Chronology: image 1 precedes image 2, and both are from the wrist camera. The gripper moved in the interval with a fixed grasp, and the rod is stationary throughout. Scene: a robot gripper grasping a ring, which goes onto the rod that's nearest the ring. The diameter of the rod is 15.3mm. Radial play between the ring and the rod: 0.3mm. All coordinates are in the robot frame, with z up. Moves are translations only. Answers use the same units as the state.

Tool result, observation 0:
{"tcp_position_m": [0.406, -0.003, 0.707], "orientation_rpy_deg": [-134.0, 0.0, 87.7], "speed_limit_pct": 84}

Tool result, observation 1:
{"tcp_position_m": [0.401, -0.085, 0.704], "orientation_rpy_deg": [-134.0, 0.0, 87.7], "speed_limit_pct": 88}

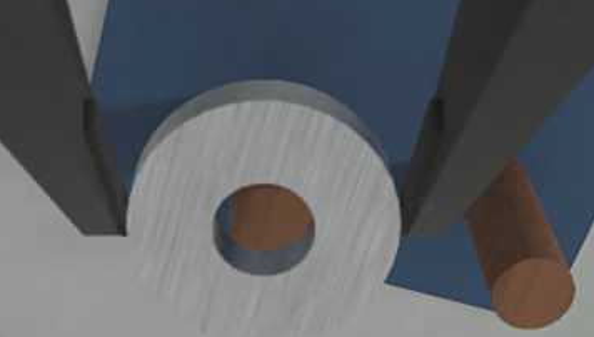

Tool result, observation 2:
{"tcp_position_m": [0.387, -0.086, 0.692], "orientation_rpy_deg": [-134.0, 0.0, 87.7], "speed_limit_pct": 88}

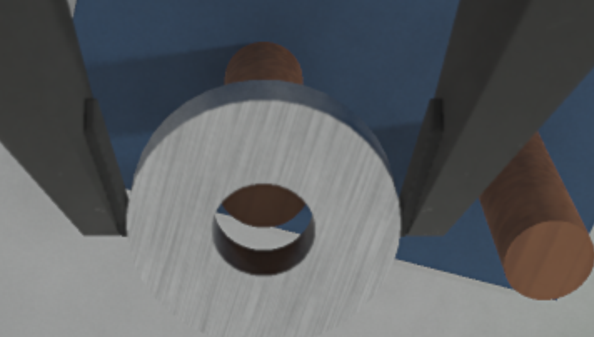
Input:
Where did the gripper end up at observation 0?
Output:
[0.406, -0.003, 0.707]
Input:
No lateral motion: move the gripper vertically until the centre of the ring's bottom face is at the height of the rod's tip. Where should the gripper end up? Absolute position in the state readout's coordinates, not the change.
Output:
[0.387, -0.086, 0.685]
